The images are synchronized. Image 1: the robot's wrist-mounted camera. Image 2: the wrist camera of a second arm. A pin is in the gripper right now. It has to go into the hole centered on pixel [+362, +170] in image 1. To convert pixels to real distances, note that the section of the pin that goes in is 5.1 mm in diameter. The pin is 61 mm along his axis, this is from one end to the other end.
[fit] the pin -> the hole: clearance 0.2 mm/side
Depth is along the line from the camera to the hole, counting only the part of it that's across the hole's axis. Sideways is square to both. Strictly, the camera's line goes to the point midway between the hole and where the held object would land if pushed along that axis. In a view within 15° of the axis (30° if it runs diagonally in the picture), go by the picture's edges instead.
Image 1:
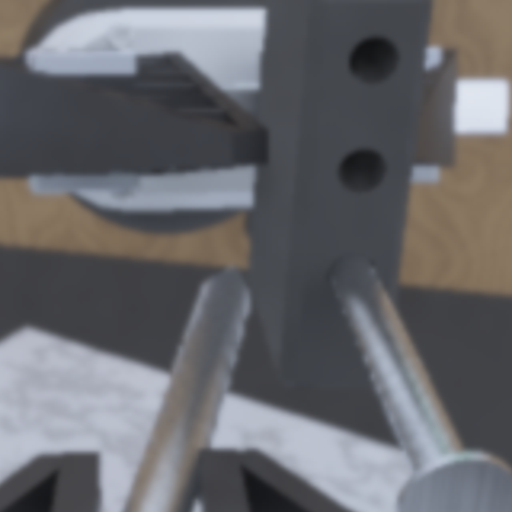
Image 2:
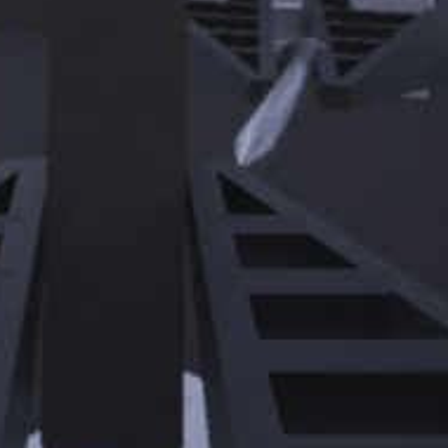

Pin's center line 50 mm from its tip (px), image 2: (296, 79)
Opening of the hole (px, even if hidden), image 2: (123, 107)
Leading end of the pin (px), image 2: (241, 166)
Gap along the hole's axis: 7 mm
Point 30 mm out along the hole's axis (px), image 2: (131, 82)
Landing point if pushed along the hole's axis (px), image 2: (245, 177)

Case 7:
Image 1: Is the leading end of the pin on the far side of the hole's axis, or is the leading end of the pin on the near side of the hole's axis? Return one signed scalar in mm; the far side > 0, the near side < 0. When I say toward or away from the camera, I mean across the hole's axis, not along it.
+1
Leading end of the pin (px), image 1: (234, 268)
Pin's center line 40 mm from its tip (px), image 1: (173, 462)

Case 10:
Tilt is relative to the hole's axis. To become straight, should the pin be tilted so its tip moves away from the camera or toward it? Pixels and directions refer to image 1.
It should be tilted so its tip moves toward the camera.

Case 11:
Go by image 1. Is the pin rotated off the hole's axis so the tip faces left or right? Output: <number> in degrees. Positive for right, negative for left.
+11
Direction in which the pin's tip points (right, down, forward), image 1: [0.18, -0.28, 0.94]
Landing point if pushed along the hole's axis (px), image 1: (224, 237)
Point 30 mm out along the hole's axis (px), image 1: (443, 317)

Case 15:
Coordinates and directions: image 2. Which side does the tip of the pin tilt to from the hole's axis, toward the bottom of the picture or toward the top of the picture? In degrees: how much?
Down, 7 degrees

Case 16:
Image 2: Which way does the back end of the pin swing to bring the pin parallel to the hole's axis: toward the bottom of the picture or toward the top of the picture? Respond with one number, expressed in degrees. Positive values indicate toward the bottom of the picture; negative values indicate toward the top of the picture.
+7
